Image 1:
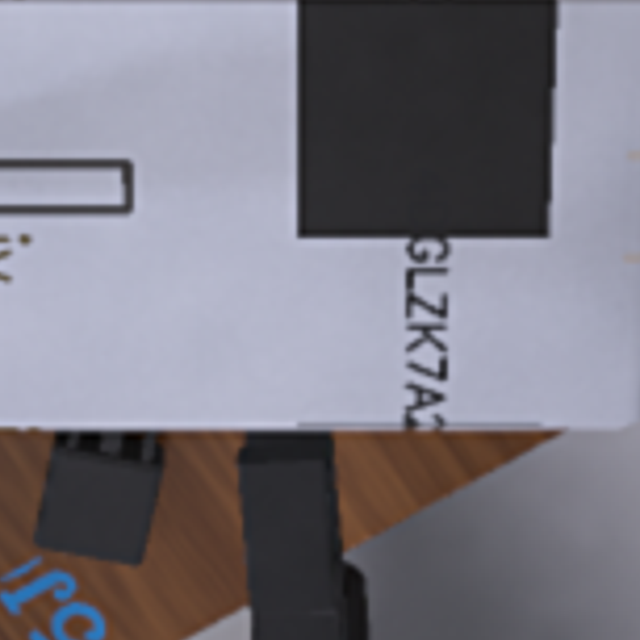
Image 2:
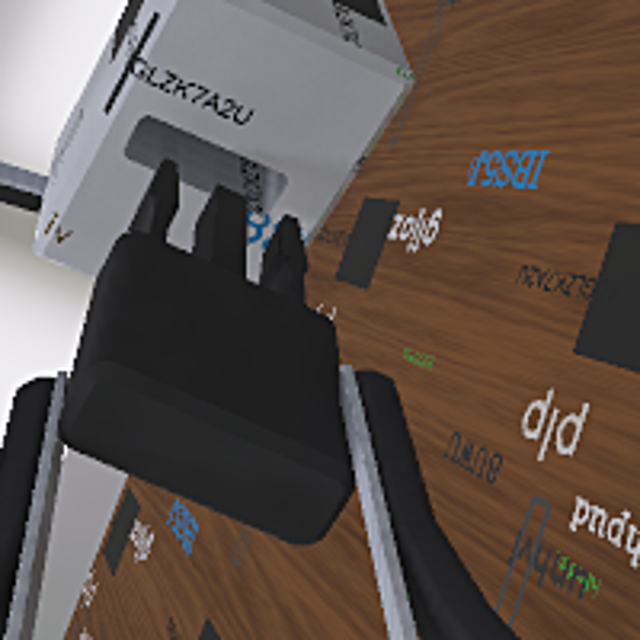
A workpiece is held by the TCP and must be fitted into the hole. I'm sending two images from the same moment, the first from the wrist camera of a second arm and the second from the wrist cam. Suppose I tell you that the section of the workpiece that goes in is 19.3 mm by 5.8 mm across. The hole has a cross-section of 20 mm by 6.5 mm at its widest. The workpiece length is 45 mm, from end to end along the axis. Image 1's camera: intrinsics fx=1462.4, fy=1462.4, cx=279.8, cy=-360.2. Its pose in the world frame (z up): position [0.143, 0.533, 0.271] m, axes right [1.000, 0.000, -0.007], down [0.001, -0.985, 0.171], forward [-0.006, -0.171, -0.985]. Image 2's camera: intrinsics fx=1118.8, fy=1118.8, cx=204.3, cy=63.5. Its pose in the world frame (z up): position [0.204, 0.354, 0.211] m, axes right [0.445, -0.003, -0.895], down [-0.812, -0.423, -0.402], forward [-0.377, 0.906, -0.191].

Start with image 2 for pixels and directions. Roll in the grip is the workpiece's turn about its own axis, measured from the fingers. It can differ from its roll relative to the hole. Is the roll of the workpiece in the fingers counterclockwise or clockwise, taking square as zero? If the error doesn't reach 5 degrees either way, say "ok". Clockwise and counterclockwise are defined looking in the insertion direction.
clockwise
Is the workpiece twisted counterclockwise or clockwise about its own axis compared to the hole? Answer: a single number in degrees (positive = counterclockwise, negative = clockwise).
1
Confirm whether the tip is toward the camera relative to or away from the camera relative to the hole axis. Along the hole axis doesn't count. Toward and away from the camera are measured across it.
away
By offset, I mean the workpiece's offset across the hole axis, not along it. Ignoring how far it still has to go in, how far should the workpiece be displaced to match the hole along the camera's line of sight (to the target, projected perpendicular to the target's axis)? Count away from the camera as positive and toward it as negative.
-1 mm
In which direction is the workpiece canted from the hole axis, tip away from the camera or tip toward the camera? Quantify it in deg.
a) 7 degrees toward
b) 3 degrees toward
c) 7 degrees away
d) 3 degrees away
c
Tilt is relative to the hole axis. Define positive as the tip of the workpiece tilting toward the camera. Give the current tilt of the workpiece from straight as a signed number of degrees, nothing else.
-7
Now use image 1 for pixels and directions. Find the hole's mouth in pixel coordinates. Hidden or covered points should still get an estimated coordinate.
[284, 297]
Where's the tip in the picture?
[283, 383]
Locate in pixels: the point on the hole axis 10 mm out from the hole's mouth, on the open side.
[284, 427]
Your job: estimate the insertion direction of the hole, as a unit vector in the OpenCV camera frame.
[0.00, -0.98, -0.18]
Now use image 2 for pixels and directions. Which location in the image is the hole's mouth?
[206, 166]
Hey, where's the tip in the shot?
[221, 208]
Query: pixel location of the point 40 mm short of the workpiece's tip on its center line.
[208, 423]
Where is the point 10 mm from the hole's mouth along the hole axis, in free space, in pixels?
[207, 211]
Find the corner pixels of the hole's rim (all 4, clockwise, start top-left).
[143, 112], [291, 177], [266, 218], [119, 155]
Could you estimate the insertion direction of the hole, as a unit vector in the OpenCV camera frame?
[-0.01, -0.43, 0.90]
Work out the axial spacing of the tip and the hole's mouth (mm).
8 mm
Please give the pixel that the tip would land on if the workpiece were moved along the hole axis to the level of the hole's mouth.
[219, 173]
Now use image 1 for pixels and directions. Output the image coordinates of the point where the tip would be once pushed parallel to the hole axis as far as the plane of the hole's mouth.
[283, 281]
